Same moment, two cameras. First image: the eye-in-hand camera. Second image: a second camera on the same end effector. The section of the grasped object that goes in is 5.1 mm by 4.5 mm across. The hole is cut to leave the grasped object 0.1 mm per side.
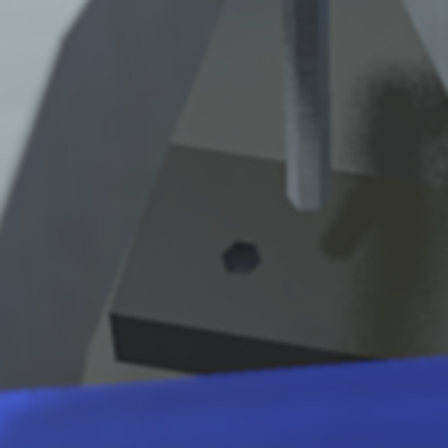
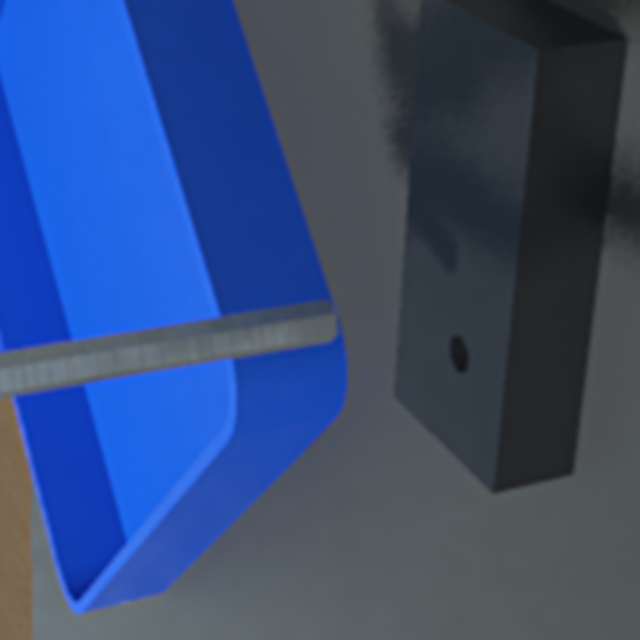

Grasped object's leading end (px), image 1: (309, 196)
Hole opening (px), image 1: (241, 258)
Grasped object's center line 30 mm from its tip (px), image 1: (306, 15)
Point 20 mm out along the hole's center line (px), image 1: (237, 165)
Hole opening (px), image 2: (459, 354)
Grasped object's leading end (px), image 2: (331, 319)
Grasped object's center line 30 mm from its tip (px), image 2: (78, 362)
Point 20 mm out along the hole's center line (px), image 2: (314, 383)
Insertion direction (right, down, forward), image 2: [0.91, -0.15, 0.39]
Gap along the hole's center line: 19.1 mm
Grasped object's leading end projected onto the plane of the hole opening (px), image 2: (473, 293)
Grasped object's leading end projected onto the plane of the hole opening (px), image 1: (308, 283)

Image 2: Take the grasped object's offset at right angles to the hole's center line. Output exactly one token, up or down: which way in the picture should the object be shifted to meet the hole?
down

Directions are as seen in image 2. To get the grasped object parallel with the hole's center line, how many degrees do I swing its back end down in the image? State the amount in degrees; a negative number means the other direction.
1

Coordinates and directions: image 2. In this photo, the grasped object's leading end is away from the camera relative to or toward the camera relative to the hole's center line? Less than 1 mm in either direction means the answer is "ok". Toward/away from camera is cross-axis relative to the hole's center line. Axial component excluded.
Toward

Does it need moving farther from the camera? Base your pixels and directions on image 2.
Yes.

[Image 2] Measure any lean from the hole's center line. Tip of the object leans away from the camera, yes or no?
No

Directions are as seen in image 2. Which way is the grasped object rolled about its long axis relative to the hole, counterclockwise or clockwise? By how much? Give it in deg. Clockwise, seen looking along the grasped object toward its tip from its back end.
Counterclockwise, 14°

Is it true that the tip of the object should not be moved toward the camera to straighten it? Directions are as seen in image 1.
Yes

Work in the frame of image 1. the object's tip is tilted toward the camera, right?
yes

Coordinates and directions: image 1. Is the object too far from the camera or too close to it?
Too close to the camera, by 4.3 mm.
